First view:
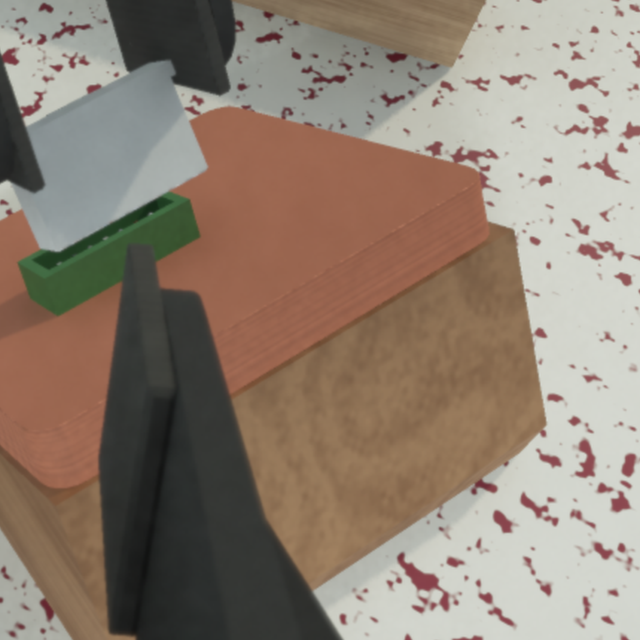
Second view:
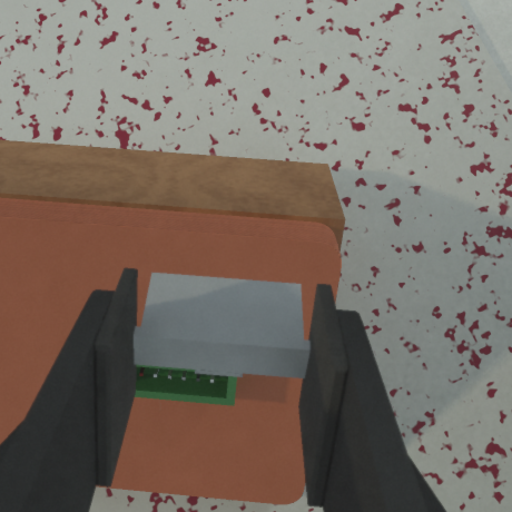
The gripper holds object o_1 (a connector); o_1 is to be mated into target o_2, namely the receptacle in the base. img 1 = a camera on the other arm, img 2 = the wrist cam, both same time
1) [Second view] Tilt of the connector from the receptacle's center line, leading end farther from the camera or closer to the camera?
Closer

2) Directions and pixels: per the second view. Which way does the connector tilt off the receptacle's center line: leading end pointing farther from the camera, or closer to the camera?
Closer

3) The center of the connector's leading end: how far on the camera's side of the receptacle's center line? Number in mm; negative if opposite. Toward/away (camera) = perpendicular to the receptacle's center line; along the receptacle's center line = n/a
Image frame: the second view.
32

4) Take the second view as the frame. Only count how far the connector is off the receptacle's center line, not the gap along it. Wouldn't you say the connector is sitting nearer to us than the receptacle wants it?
Yes

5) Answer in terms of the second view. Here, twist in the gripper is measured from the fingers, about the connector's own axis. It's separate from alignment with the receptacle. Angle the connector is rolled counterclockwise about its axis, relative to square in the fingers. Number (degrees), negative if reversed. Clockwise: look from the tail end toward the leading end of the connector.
0
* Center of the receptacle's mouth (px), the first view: [103, 230]
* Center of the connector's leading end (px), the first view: [125, 209]
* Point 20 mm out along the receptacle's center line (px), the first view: [67, 120]
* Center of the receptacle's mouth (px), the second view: [168, 381]
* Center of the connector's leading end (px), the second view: [225, 289]
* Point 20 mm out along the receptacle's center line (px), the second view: [156, 444]
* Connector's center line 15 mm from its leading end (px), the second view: [220, 355]
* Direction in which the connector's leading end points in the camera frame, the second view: [0.08, -0.64, 0.76]
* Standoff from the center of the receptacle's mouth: 17 mm
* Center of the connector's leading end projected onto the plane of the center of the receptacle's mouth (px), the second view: [228, 246]
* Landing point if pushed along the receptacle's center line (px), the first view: [159, 320]

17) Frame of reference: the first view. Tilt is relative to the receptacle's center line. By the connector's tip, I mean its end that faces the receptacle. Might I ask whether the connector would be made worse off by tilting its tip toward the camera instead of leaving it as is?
Yes
